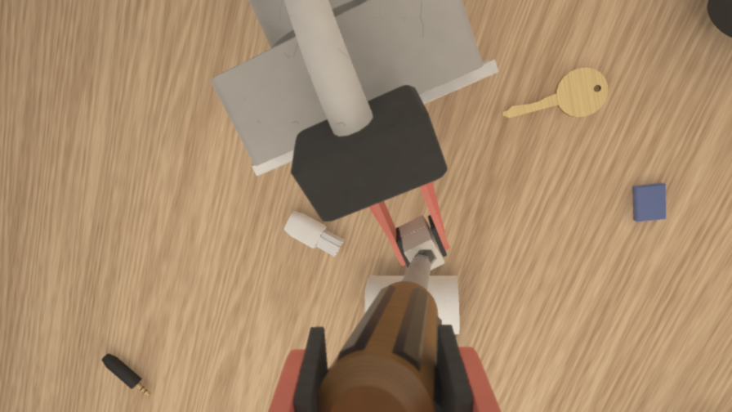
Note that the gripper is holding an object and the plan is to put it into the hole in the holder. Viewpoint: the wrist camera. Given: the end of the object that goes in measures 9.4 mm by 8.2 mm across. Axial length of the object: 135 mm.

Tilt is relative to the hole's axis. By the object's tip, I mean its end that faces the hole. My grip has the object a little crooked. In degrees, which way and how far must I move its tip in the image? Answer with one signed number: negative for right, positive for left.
5°
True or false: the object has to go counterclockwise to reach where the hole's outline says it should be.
True.
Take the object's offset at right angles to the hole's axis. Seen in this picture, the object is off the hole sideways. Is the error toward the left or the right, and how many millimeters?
Toward the left, 2.3 mm
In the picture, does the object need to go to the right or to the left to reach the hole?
It needs to go to the right.
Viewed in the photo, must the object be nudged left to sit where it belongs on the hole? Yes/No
No
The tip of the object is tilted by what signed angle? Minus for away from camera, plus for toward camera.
-30°
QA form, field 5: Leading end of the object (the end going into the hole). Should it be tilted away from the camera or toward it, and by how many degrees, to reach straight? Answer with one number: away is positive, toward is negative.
-30°
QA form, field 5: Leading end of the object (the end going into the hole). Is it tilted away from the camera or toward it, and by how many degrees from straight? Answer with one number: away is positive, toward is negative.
30°
